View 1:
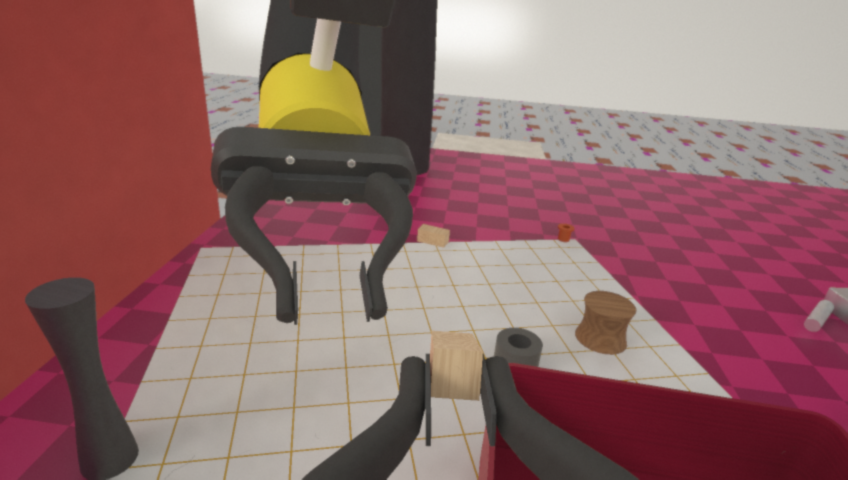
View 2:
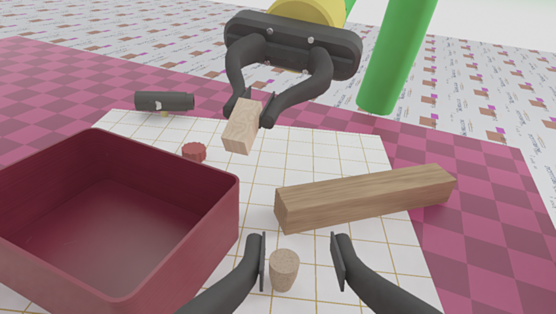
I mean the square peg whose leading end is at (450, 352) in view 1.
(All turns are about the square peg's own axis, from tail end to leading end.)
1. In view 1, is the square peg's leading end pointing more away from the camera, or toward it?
Away
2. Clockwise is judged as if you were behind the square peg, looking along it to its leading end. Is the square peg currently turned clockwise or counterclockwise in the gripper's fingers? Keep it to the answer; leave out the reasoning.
Clockwise
